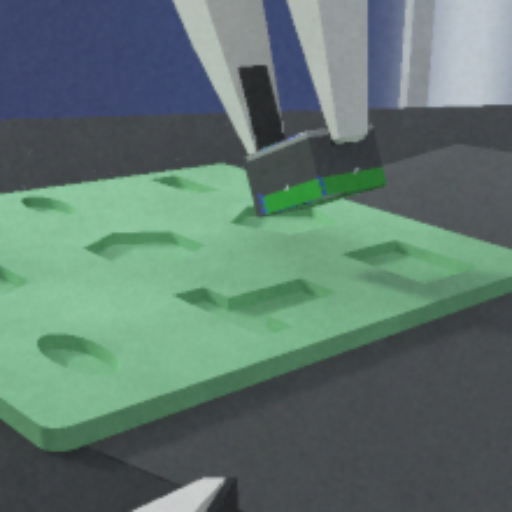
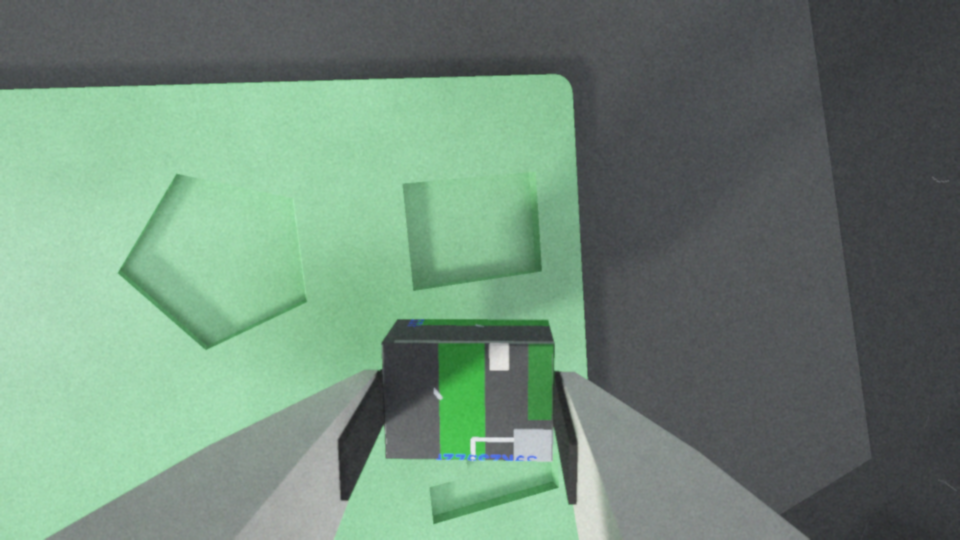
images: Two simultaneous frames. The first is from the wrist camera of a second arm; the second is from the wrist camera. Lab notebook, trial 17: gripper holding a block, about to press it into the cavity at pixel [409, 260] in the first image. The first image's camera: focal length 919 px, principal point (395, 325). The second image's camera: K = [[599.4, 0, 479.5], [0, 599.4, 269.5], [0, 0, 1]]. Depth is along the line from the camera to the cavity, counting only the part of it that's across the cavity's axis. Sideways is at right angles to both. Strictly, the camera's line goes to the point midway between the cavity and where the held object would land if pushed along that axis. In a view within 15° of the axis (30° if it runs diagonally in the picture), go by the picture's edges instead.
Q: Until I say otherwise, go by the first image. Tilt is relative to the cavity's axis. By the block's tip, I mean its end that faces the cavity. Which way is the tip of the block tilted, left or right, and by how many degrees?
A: Right, 17 degrees

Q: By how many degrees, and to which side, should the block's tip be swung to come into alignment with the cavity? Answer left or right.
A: 17 degrees, left

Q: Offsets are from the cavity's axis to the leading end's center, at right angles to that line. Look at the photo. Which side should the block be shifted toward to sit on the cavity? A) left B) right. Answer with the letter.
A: B

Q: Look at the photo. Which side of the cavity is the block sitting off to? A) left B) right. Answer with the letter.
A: A

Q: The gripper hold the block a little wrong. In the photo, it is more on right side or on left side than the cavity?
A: Left side

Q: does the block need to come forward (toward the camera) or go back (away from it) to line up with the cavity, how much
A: back, 15.9 mm

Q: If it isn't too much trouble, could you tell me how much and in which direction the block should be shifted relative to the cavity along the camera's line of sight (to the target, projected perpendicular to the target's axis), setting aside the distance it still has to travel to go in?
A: 15.9 mm away from the camera

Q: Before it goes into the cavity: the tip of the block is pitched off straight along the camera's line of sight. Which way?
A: Toward the lens

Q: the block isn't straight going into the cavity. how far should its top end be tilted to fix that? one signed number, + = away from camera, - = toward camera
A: -16°
